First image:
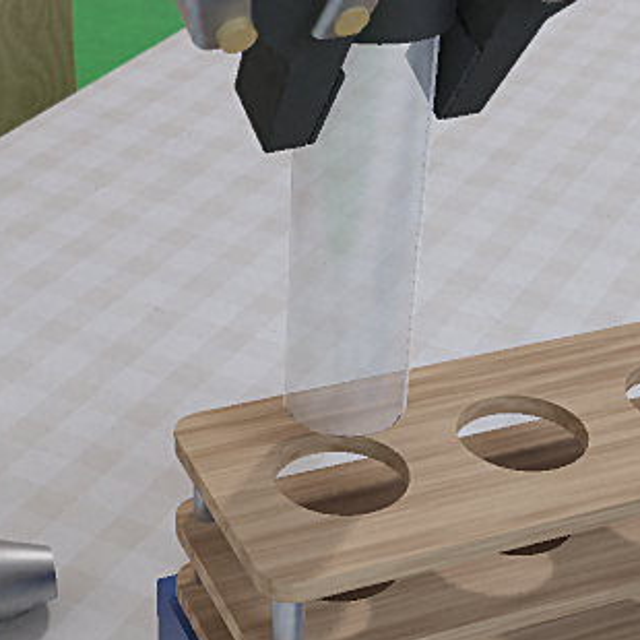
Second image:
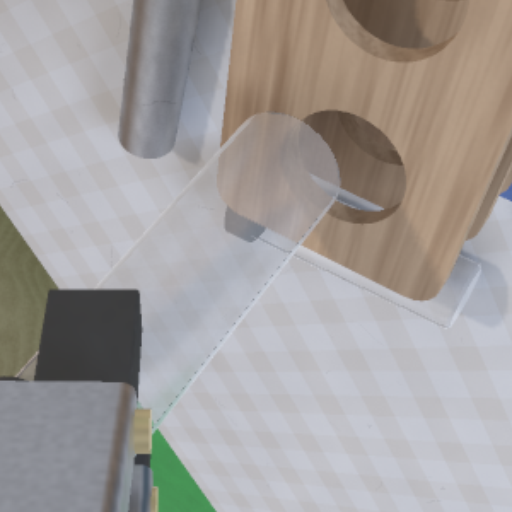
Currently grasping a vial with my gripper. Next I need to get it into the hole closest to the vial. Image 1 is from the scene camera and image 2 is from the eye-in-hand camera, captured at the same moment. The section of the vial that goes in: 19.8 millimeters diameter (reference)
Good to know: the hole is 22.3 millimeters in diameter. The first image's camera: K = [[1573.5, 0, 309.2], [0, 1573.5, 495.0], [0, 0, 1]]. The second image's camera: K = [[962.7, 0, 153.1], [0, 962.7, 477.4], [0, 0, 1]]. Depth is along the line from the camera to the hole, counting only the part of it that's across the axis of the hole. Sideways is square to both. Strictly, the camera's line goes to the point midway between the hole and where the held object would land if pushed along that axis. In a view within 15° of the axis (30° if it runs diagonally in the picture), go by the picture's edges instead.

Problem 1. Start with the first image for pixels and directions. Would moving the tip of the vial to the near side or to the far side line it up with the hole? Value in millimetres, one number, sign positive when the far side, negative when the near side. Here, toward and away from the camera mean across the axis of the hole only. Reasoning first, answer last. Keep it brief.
The first image: tip at (344, 405), hole at (341, 473)
The second image: tip at (289, 162), hole at (345, 169)
Let g be the gap along the axis, d the offset away from the first image's camera, and s the offset to the right in the first image
s ≈ -0.1 mm
In the first image it looks 10.9 mm out along the axis: 0.81 g + 0.59 d = 10.9
In the second image it looks -8.0 mm across the axis (right is positive): -0.99 d + 0.13 s = -8.0
Solving: g = 7.6 mm, d = 8.1 mm
So: -8.1
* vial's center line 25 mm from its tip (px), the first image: (352, 269)
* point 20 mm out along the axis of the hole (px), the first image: (347, 367)
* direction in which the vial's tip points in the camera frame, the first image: [-0.04, 0.80, 0.60]
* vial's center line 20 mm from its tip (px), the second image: (226, 237)
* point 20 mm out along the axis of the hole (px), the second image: (287, 242)
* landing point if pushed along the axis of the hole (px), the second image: (311, 136)
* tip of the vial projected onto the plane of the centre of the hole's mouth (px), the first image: (342, 444)
